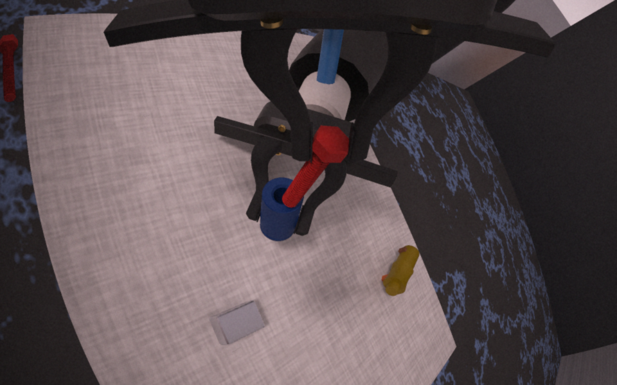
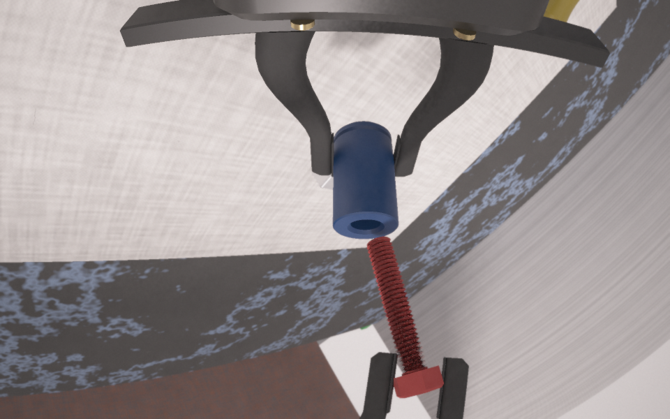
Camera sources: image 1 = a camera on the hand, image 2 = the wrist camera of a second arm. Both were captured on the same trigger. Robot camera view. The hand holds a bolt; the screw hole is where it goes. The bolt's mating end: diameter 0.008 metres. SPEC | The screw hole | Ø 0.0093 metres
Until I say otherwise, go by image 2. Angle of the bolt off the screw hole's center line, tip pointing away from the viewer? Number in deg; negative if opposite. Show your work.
If it were straight, the bolt would be seen about 69° from end-on
It's seen about 69° from end-on
Its tail end leans 69 - 69 = 0°
So: 0
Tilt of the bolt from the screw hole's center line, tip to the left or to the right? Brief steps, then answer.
Tip at [378, 241]
30 mm back along its center line: [404, 334]
If it were straight, that would be at [381, 338]
The difference has a component of 23.5 px to the right
At about 3.46 px/mm, that's 23.5 / 3.46 = 6.8 mm
Its tail end leans asin(6.8 / 30) = 13° that way, so its tip points to the left
So: left
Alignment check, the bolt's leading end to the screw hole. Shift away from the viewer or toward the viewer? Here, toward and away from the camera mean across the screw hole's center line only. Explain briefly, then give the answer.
Image 2: tip at [378, 241], screw hole at [365, 227]
Image 1: tip at [289, 200], screw hole at [283, 194]
Let g be the gap along the axis, d the offset away from image 2's camera, and s the offset to the right in image 2
s ≈ 3.7 mm
In image 2 it looks 4.6 mm out along the axis: 0.92 g + 0.4 d - 0.01 s = 4.6
In image 1 it looks -2.2 mm out along the axis: 0.53 g - 0.85 d - 0.02 s = -2.2
Solving: g = 3.1 mm, d = 4.4 mm
So: toward
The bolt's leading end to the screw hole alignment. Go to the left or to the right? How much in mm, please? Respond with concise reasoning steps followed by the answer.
Tip at [378, 241], screw hole at [365, 227]
Gap along the axis ≈ 3.1 mm
Pushed straight in, it lands at [377, 232]
Its miss has a component of 11.8 px to the right
Scale that way ≈ 3.21 px/mm
Offset = 11.8 / 3.21 = 3.7 mm
So: 3.7 mm left
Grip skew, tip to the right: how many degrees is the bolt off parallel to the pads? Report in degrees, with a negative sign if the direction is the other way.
-21
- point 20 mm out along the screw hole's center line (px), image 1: [287, 170]
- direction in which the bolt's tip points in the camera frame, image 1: [-0.38, 0.47, 0.80]
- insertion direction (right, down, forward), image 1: [-0.16, 0.51, 0.84]
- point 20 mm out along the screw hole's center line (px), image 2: [367, 291]
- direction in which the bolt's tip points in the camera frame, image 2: [-0.22, -0.86, 0.46]
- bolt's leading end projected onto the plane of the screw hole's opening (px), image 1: [289, 203]
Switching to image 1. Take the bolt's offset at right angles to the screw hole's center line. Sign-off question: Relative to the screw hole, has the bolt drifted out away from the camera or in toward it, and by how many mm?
In toward the camera, 4.4 mm
